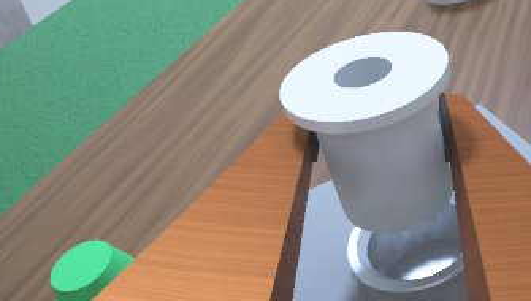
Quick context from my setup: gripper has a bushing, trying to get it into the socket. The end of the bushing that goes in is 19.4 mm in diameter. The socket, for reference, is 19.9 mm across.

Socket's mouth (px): (415, 233)
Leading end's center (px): (397, 193)
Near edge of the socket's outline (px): (432, 268)
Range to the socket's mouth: 11.0 cm
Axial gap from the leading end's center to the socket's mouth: 11 mm
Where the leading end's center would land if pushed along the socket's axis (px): (415, 233)
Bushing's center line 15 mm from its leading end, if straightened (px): (368, 128)
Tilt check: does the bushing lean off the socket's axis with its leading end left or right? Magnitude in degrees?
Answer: 6° left
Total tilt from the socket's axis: 6°
